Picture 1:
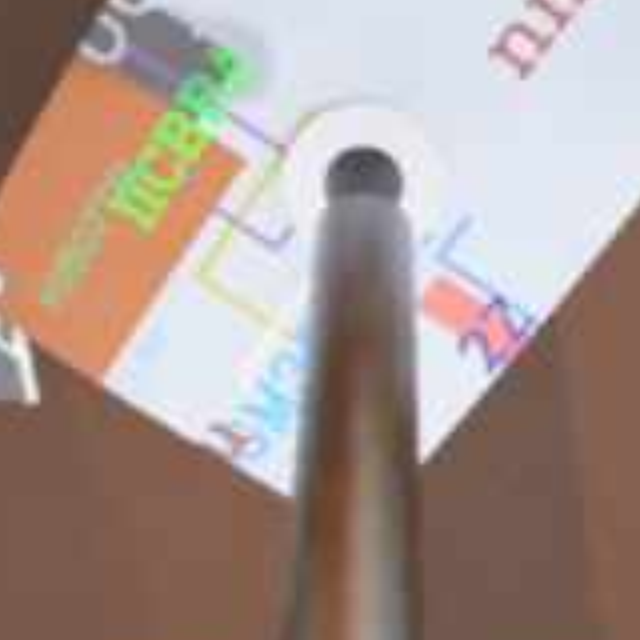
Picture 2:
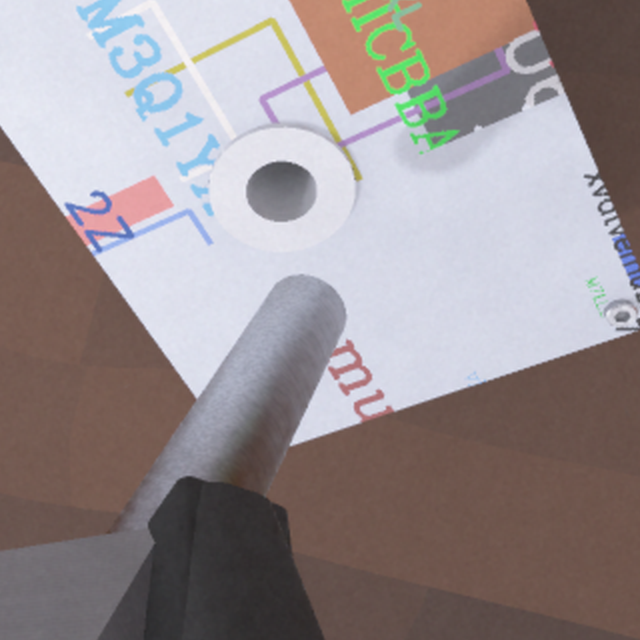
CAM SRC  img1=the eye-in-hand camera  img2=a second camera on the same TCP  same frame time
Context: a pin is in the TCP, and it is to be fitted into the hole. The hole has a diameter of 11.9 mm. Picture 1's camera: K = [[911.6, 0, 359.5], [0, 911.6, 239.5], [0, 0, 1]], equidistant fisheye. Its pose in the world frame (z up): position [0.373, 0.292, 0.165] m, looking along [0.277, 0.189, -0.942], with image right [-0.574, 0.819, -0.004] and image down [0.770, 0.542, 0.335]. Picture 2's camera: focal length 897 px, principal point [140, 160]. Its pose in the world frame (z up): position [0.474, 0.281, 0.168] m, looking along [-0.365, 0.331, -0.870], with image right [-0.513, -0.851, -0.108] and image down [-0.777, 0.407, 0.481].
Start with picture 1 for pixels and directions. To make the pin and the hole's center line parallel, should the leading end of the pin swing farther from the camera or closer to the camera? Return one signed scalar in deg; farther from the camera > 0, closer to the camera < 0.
20

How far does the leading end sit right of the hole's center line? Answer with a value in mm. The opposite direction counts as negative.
0.1

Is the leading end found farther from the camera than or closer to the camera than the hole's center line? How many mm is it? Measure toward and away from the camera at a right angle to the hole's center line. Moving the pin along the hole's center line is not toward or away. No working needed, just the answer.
closer, 2.9 mm
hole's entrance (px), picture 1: [363, 185]
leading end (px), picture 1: [364, 233]
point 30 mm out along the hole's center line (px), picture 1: [363, 258]
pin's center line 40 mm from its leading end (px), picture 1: [355, 542]
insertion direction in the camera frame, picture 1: [0.00, -0.34, 0.94]
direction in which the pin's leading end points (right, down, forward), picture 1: [0.02, -0.64, 0.77]
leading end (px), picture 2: [306, 311]
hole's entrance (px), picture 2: [281, 192]
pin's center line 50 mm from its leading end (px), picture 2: [166, 556]
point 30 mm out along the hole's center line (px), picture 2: [287, 303]
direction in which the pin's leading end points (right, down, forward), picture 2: [0.41, -0.30, 0.86]
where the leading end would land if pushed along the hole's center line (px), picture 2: [296, 199]
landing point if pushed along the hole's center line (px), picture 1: [364, 165]

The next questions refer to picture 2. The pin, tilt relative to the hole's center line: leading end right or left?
right

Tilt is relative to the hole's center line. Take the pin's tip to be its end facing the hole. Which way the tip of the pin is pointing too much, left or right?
It points too much to the right.
